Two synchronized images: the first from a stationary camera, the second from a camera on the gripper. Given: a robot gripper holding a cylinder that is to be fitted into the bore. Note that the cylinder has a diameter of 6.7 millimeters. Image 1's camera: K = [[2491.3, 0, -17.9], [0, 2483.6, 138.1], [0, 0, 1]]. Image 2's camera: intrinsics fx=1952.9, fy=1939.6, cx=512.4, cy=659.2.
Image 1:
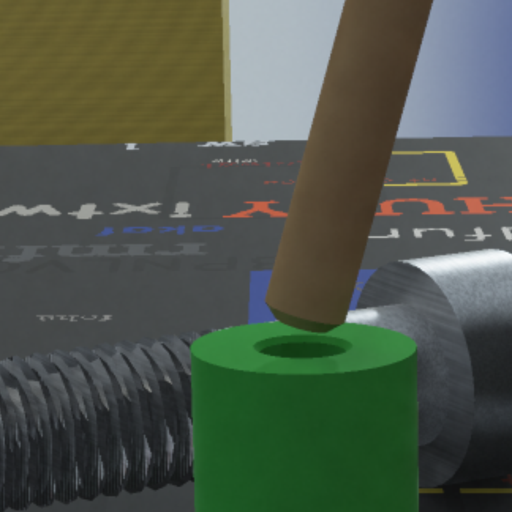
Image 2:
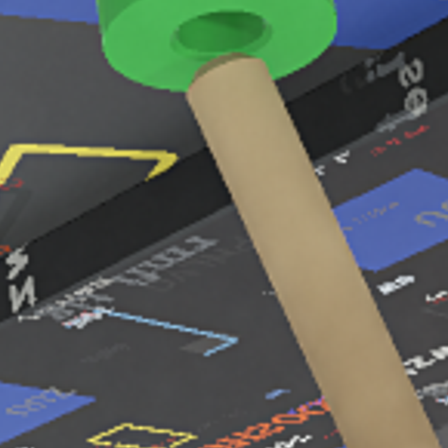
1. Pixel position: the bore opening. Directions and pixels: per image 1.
(302, 346)
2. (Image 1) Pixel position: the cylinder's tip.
(301, 324)
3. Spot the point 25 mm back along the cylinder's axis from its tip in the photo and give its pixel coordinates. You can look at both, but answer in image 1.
(382, 24)
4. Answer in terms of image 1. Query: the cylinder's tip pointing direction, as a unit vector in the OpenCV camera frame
[-0.24, 0.96, 0.16]
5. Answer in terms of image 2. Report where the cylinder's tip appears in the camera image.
(220, 67)
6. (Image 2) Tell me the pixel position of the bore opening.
(221, 36)
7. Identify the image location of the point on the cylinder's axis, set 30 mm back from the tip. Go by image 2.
(378, 414)
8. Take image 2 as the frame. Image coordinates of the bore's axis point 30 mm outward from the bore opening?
(282, 402)
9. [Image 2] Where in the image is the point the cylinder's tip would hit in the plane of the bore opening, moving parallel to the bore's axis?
(216, 42)
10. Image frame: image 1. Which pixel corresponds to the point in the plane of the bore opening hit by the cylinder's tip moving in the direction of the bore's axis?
(301, 349)
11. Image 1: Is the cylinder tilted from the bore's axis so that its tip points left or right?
Left
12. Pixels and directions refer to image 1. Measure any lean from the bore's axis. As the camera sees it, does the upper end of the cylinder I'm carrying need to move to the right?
No
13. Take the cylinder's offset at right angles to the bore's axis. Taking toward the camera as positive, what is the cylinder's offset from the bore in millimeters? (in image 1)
1.0 mm
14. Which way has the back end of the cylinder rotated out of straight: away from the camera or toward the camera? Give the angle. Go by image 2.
Away from the camera, 6°
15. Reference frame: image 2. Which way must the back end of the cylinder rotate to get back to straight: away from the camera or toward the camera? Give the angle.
Toward the camera, 6°
